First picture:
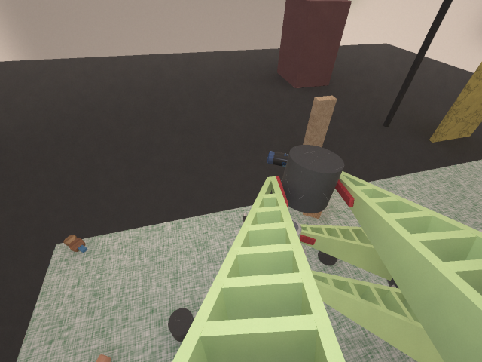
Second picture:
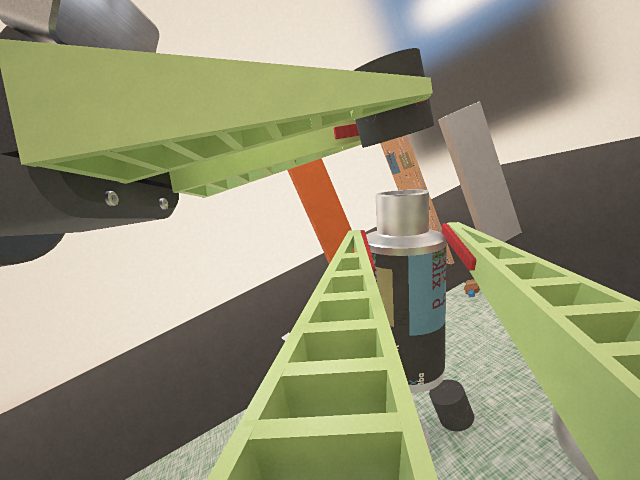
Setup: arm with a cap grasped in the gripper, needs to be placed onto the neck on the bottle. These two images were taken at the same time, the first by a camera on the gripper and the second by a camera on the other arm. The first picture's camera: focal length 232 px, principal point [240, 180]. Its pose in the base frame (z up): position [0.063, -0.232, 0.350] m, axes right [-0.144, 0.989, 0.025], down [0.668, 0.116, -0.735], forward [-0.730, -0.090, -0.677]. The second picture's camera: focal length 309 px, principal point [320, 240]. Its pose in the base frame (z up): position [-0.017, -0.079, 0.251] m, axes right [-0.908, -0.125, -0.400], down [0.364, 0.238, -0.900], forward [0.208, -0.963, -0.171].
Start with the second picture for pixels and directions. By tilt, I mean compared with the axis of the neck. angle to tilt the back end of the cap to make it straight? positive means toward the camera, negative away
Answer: -5°
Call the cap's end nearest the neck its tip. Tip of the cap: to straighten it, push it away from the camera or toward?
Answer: Toward
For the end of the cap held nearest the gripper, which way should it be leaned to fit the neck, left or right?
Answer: right
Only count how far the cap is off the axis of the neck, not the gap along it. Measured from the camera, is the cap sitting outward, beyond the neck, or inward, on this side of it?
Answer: Inward
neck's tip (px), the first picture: [283, 225]
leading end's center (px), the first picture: [302, 196]
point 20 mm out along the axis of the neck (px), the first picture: [288, 196]
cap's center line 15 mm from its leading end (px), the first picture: [310, 175]
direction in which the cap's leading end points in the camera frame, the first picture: [-0.11, 0.80, 0.59]
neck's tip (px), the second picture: [401, 192]
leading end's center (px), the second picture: [397, 137]
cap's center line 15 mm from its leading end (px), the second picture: [387, 96]
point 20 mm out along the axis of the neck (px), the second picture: [400, 143]
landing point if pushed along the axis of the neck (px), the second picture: [398, 194]
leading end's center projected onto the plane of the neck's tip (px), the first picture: [296, 228]
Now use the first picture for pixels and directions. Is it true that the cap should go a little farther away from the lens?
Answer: Yes
